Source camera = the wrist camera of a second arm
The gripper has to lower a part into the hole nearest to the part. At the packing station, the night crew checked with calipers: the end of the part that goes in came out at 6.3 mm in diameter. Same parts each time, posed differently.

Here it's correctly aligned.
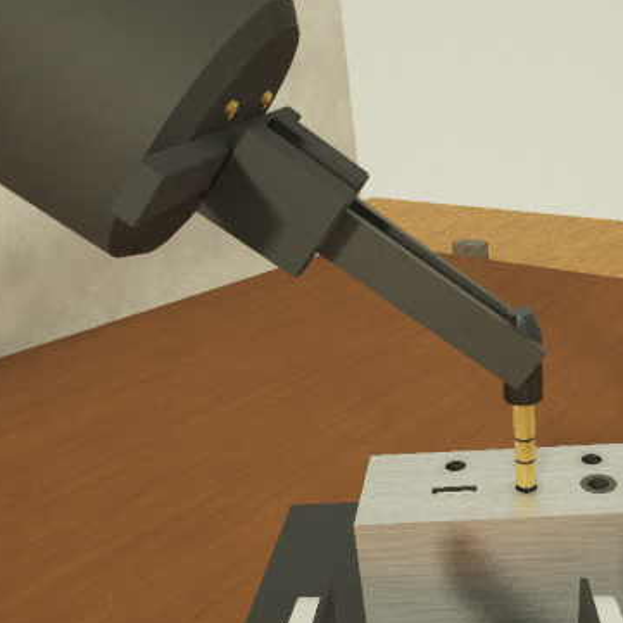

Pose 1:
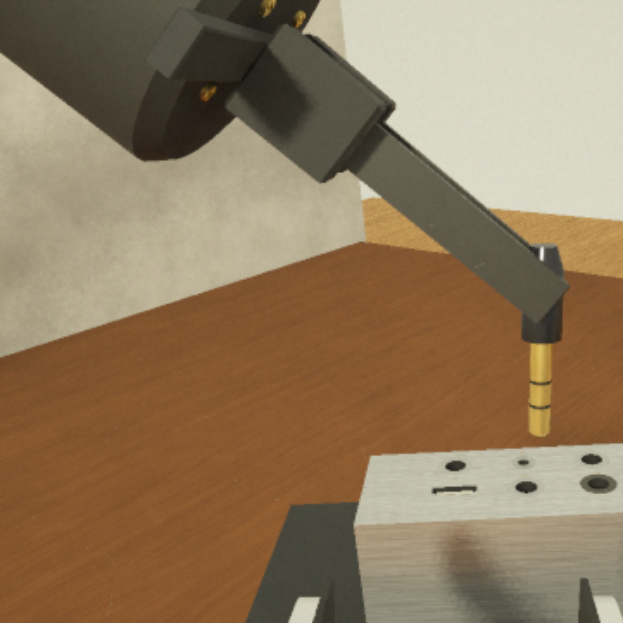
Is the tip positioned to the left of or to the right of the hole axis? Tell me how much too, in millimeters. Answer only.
4.4 mm right
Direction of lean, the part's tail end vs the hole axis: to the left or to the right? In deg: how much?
3 deg right
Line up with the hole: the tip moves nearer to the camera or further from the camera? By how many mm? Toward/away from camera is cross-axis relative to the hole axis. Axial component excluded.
0.8 mm further
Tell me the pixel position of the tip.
(539, 433)
